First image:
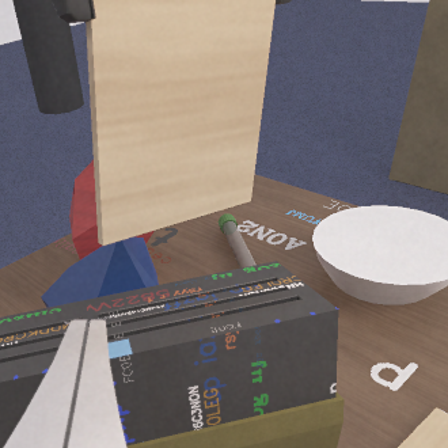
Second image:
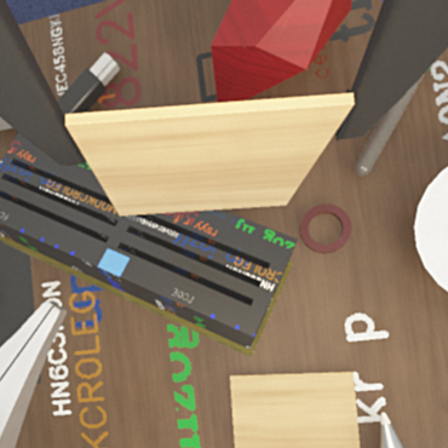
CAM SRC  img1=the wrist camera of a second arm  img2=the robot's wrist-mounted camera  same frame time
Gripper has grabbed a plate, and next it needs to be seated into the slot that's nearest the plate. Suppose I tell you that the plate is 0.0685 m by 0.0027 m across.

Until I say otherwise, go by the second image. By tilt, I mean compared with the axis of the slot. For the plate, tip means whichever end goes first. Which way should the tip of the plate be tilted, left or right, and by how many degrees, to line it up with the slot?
Right, 3 degrees

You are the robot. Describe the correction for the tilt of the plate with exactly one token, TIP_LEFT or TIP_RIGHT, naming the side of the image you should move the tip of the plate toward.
TIP_RIGHT

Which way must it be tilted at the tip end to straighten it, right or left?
right

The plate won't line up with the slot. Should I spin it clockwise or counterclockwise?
Spin it 28° clockwise.

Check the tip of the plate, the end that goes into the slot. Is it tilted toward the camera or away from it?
Away from it

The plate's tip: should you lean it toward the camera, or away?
toward

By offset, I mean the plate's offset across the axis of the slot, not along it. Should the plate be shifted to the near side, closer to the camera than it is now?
Yes

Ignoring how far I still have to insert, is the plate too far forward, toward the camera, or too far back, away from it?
It's too far back.

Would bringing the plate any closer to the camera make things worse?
No

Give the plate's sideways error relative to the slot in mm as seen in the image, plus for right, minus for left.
+2.3 mm
